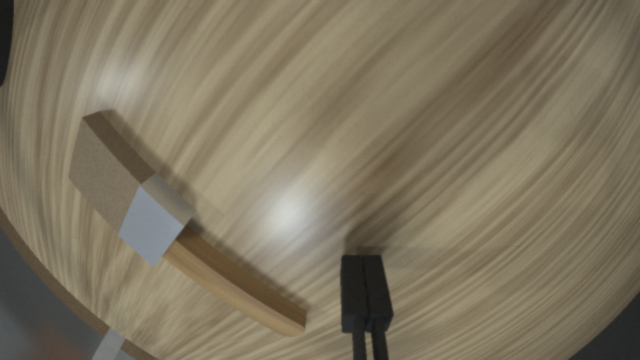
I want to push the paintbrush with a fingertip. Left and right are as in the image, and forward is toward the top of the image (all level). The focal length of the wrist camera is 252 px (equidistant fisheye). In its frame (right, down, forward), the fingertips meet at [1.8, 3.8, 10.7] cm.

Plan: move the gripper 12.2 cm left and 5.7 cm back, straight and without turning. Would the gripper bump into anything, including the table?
Yes.
